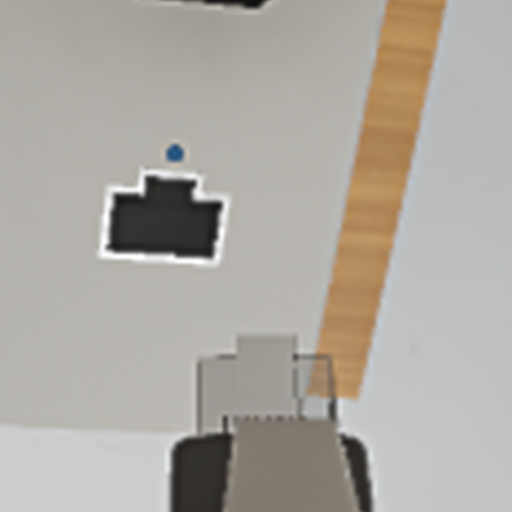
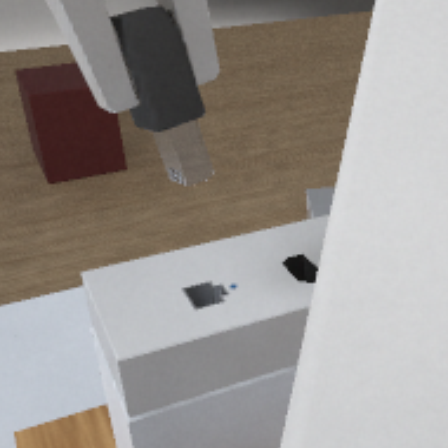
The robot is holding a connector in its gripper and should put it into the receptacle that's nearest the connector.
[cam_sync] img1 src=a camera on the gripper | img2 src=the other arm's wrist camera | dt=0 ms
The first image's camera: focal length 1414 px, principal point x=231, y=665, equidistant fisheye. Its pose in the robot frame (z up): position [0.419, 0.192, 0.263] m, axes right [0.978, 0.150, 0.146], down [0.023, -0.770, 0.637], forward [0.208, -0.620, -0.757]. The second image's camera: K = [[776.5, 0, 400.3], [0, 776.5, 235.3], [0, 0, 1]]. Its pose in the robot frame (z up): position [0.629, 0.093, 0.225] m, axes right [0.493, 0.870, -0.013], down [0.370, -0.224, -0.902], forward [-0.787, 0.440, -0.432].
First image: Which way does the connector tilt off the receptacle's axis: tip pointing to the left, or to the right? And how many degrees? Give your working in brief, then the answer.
Tip at x=264, y=384
10 mm back along its center line: x=266, y=455
If it were straight, that would be at x=284, y=441
The difference has a component of 20.7 px to the left
At about 12.1 px/mm, that's 20.7 / 12.1 = 1.7 mm
Its back end leans asin(1.7 / 10) = 10° that way, so its tip points to the right
So: right, 10 degrees

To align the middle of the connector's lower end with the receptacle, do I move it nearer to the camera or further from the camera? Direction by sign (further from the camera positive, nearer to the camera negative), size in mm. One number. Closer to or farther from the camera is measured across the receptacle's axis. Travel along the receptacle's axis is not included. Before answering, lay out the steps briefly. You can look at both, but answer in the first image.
The first image: tip at x=264, y=384, receptacle at x=164, y=226
The second image: tip at x=190, y=179, receptacle at x=203, y=295
Let g be the gap along the axis, d the offset away from the first image's camera, and s the offset to the right in the first image
s ≈ 4.6 mm
In the first image it looks 15.8 mm out along the axis: 0.39 g + 0.92 d - 0.03 s = 15.8
In the second image it looks 28.9 mm out along the axis: 0.88 g - 0.29 d - 0.38 s = 28.9
Solving: g = 35.6 mm, d = 2.2 mm
So: -2.2

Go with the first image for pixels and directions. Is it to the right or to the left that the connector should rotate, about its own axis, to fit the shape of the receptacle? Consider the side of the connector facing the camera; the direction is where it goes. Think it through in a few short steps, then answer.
Across its tip, its midline runs from x=198, y=384 to x=330, y=384
Matched to the receptacle, that would run from x=199, y=375 to x=328, y=392
So it's rolled about 10° to the left
So: right

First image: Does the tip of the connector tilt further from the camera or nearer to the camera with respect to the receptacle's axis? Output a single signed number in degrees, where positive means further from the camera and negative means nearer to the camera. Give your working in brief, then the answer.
Tip at x=264, y=384
10 mm back along its center line: x=266, y=455
If it were straight, that would be at x=284, y=441
The difference has a component of 9.3 px further from the camera
At about 10.14 px/mm, that's 9.3 / 10.14 = 0.9 mm
Its back end leans asin(0.9 / 10) = 5° that way, so its tip points nearer to the camera
So: -5

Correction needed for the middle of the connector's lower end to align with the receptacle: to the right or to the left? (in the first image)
left

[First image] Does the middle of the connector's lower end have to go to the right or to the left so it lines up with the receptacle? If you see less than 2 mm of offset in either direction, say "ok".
left
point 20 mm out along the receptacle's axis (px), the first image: x=186, y=302
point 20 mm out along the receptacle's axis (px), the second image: x=193, y=228
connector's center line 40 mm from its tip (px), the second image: x=135, y=16
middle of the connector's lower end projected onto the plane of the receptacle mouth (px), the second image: x=208, y=303
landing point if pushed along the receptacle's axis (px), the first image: x=210, y=231
